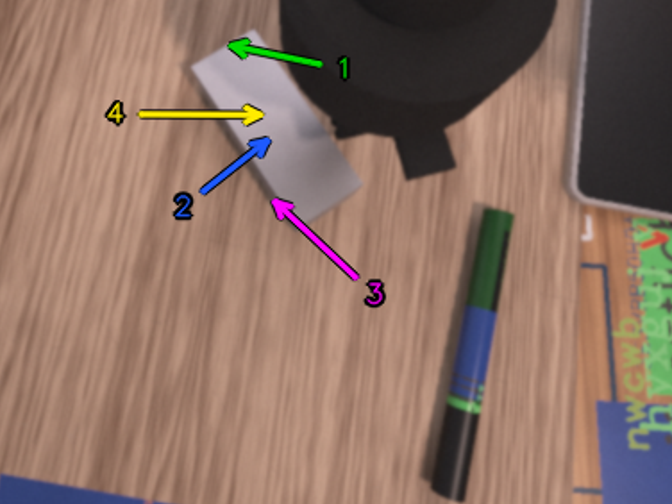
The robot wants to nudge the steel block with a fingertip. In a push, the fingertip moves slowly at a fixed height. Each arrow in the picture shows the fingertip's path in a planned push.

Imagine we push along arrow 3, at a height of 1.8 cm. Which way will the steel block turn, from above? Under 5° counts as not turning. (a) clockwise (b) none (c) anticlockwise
a
